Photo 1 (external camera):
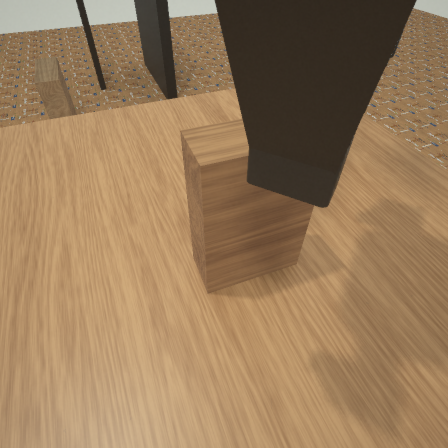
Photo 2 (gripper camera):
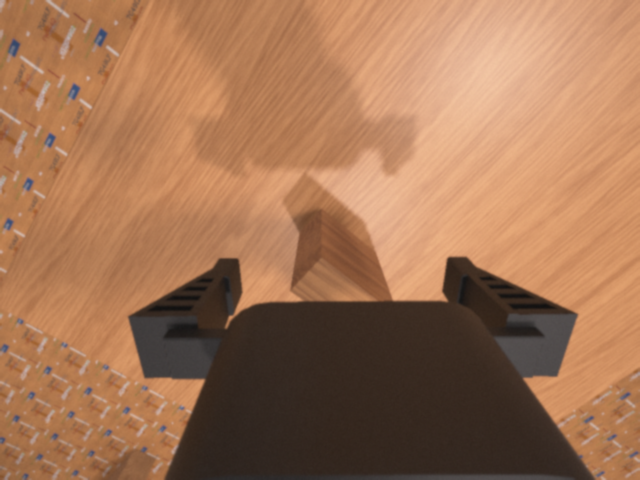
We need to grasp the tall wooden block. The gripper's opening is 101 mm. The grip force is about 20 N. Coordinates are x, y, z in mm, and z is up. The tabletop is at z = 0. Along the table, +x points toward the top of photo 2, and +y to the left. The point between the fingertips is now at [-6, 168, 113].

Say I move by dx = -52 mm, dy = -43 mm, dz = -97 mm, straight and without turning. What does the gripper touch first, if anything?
The tall wooden block

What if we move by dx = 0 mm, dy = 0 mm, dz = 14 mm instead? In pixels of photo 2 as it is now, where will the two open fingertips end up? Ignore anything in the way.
[234, 290] and [453, 289]

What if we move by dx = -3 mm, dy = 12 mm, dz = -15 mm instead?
[224, 267] and [411, 266]

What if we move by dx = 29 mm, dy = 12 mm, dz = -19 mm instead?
[219, 209] and [415, 207]

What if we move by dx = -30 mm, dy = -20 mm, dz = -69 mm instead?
[294, 267] and [434, 266]

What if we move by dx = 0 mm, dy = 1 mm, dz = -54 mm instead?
[258, 236] and [415, 235]

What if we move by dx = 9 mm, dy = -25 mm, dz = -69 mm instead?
[298, 216] and [448, 215]

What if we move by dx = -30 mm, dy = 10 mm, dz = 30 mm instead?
[211, 366] and [434, 365]

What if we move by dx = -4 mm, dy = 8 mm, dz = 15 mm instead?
[218, 298] and [436, 297]
